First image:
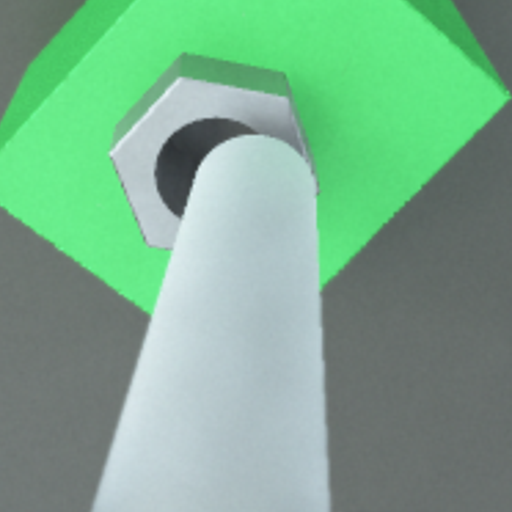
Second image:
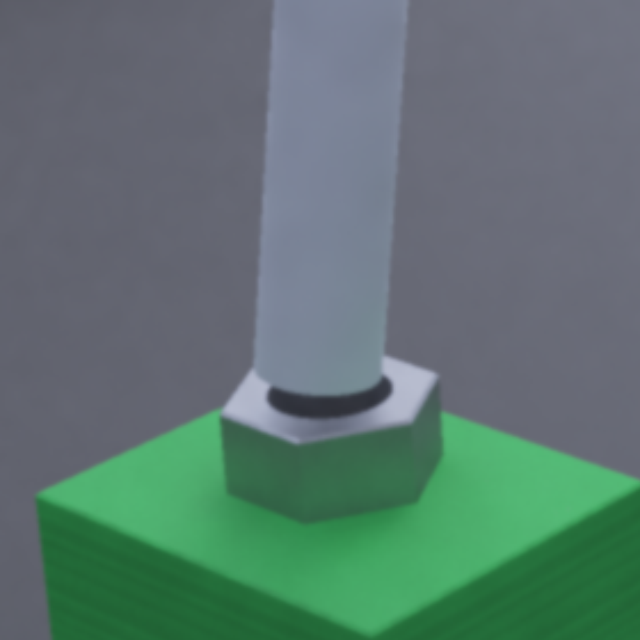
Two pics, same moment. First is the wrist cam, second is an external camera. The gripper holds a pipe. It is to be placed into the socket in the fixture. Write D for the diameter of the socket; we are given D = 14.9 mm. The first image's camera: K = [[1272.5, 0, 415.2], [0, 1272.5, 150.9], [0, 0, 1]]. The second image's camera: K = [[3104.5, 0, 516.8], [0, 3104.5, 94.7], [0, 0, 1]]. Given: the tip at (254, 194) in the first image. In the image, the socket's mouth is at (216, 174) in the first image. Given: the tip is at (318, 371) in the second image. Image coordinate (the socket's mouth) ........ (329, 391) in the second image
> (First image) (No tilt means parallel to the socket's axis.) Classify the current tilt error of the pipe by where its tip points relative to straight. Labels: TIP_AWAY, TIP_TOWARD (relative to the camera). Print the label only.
TIP_AWAY
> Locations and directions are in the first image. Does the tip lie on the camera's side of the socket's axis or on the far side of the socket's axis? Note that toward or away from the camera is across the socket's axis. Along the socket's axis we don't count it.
Far side
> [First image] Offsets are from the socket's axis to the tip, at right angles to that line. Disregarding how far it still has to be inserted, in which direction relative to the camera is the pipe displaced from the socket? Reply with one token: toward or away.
away
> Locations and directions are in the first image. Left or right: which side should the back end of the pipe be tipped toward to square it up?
Right
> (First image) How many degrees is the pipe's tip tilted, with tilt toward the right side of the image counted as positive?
3°
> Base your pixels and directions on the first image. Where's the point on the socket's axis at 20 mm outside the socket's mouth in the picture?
(213, 243)
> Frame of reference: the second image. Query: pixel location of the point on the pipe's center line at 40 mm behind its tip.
(339, 33)
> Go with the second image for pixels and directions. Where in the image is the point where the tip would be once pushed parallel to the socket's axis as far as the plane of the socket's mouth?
(321, 409)
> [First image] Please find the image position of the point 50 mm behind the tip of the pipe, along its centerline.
(233, 359)
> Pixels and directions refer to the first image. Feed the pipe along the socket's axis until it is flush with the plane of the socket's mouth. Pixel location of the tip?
(254, 178)
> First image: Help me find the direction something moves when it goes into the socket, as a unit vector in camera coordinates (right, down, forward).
[-0.13, -0.36, 0.92]
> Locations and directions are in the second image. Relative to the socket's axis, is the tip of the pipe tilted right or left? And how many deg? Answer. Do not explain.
Left, 8°
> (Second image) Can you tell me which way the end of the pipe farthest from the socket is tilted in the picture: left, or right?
Right
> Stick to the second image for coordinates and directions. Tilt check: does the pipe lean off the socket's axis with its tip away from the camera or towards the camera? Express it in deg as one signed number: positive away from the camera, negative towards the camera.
-2
